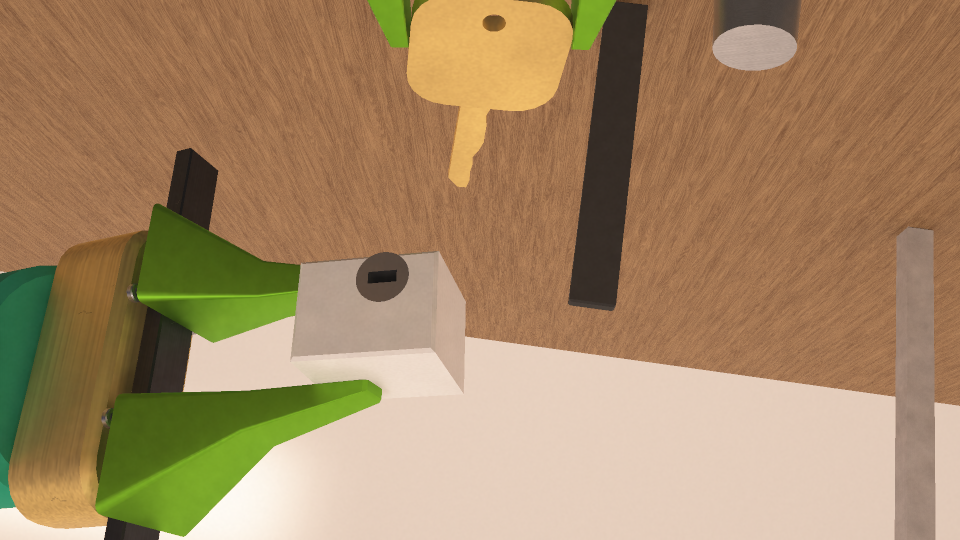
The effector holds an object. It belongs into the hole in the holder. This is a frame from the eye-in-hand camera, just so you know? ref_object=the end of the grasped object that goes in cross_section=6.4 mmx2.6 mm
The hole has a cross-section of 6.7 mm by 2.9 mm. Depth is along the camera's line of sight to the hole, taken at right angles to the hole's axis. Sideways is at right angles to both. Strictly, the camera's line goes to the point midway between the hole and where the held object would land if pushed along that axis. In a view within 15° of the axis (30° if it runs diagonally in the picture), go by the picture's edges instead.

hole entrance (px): [382, 276]
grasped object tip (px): [461, 182]
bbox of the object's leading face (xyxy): [457, 176, 466, 187]

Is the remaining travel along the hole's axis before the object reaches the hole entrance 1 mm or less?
no
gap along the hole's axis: 0.011 m
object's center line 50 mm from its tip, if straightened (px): [397, 27]
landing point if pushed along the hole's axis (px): [472, 206]

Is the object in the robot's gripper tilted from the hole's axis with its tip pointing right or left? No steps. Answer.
left

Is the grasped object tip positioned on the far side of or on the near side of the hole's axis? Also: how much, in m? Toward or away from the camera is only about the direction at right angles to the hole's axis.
far side, 0.005 m

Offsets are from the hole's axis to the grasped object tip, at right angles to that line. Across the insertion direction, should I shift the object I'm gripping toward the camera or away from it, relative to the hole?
I should shift it toward the camera.

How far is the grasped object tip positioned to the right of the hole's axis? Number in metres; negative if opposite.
+0.025

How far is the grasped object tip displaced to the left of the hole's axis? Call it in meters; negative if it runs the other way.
-0.025
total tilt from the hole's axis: 19 degrees
